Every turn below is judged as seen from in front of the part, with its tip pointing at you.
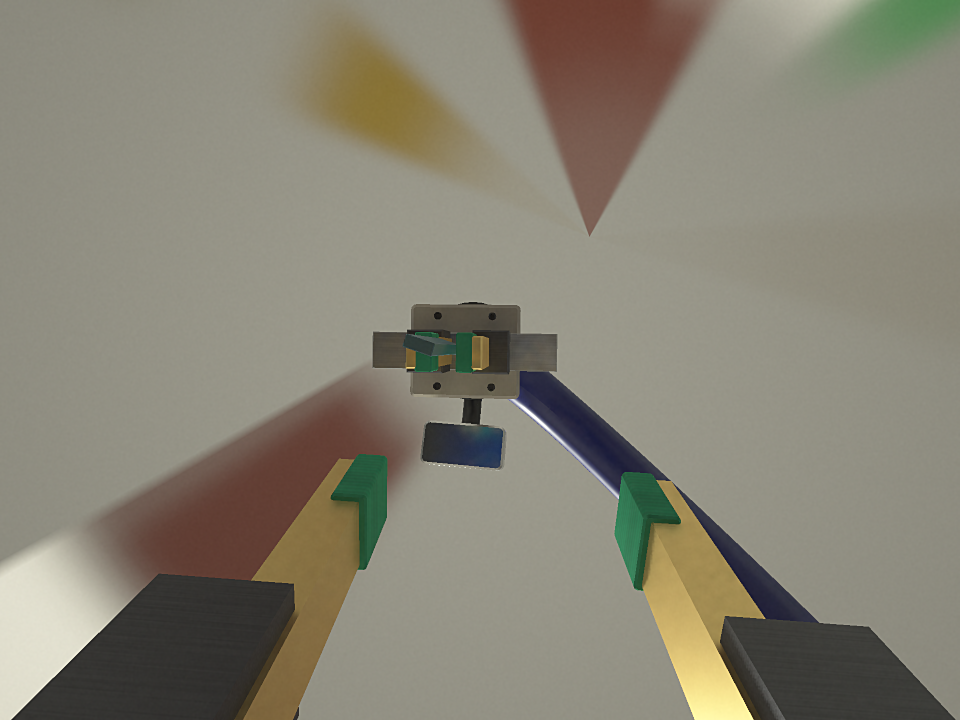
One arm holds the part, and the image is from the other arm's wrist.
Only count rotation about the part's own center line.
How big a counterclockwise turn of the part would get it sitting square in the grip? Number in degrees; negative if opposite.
18

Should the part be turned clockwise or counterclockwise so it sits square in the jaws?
counterclockwise

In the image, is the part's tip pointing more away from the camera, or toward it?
toward
